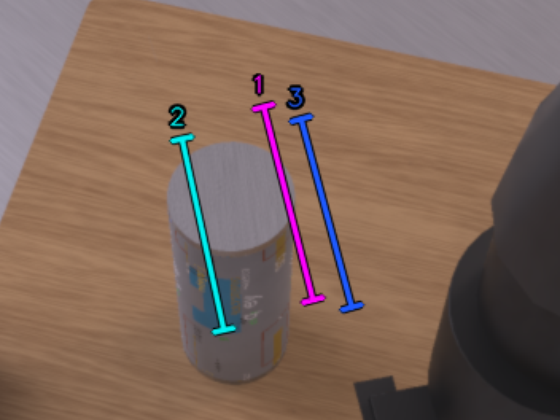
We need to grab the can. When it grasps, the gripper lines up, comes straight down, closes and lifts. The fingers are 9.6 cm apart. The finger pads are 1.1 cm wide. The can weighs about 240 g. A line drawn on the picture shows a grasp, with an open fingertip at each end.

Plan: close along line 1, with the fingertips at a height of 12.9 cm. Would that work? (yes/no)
no
